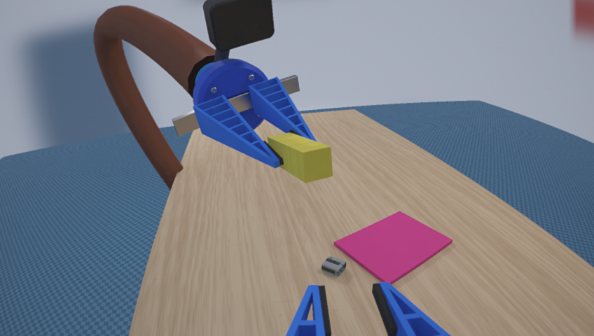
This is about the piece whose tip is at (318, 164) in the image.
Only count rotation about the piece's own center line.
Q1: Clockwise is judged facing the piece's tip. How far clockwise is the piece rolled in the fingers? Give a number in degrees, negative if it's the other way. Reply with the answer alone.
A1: 11
